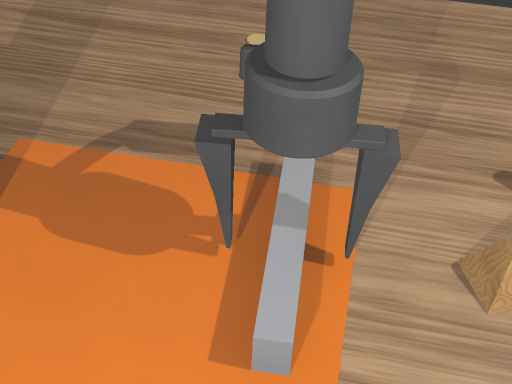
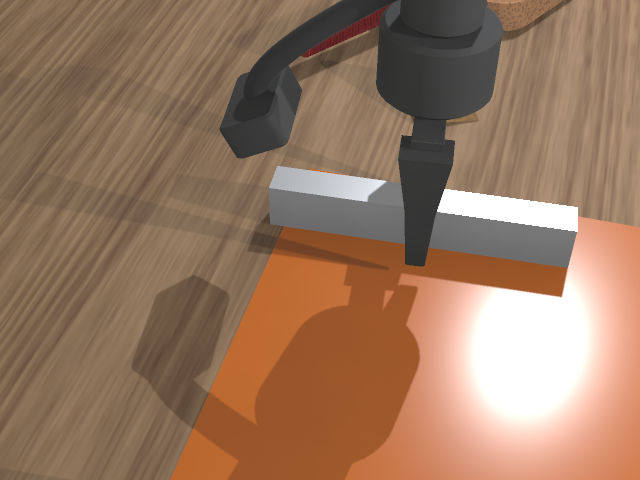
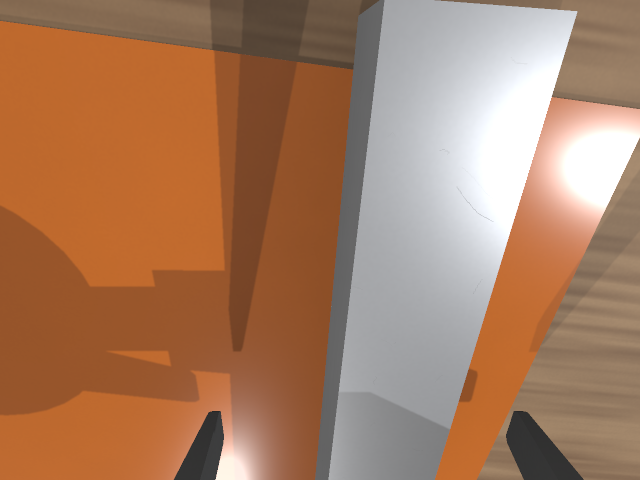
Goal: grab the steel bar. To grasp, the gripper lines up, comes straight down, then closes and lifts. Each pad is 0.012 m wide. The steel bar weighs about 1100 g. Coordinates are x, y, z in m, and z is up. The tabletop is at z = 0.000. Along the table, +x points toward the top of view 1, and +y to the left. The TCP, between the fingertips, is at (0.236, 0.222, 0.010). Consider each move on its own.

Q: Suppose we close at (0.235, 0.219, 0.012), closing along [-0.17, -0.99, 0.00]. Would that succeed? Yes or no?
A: Yes

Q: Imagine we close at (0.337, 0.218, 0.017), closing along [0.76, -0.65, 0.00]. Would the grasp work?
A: No.

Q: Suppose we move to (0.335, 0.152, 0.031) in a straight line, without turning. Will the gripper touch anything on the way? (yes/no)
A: yes

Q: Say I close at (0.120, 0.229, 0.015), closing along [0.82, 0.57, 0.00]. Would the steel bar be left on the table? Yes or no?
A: Yes

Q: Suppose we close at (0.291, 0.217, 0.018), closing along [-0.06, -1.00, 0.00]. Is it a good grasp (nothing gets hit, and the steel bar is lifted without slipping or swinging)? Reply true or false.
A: false

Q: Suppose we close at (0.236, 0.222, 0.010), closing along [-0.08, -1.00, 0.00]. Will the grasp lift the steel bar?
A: Yes.
